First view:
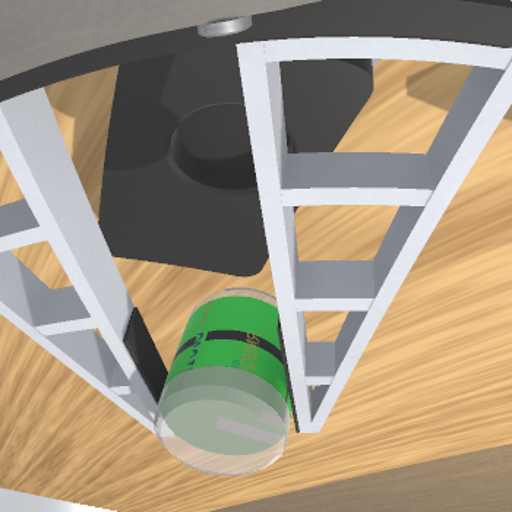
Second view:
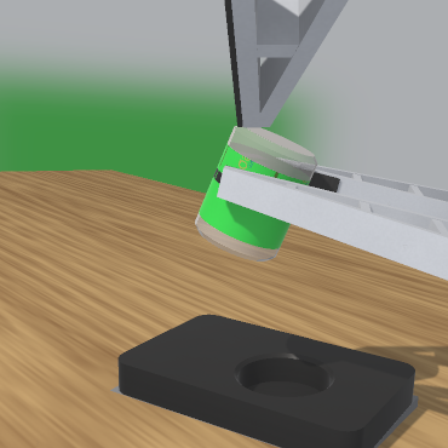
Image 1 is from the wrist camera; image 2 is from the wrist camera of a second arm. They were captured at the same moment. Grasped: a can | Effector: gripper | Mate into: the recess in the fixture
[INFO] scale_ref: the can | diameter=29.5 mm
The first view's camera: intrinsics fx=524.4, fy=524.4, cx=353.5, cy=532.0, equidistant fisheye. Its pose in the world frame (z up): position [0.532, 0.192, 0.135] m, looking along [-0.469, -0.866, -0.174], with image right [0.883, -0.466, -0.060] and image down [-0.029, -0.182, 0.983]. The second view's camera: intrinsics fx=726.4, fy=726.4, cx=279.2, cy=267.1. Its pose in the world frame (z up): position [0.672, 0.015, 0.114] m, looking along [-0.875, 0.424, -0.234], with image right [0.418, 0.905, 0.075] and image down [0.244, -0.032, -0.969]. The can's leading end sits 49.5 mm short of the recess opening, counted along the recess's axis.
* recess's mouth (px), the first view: (230,152)
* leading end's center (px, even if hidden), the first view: (245,329)
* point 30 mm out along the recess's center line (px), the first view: (215,228)
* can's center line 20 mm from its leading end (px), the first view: (231,382)
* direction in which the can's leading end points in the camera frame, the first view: [0.02, -0.87, 0.49]
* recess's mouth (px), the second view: (284,373)
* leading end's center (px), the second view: (233,243)
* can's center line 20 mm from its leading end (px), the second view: (257,189)
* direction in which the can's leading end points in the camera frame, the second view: [-0.40, 0.88, 0.27]
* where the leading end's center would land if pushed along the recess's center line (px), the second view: (230,377)
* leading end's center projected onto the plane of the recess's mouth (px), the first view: (259,195)

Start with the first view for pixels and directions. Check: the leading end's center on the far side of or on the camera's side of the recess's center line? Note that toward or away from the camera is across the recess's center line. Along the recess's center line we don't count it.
far side

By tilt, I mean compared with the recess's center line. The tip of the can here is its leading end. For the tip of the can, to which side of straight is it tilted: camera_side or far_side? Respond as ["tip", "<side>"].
["tip", "far_side"]

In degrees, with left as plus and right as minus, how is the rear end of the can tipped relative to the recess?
+7.0°
